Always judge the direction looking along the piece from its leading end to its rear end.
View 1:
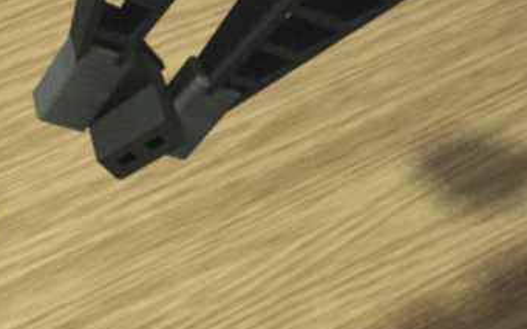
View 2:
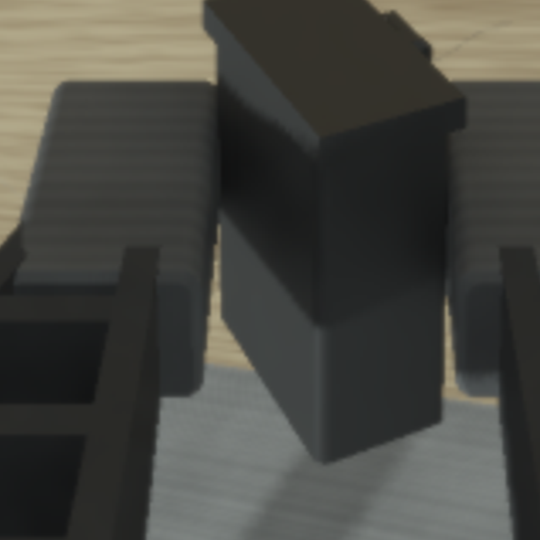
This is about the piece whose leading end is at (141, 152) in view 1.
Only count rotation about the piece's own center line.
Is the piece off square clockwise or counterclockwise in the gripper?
Clockwise
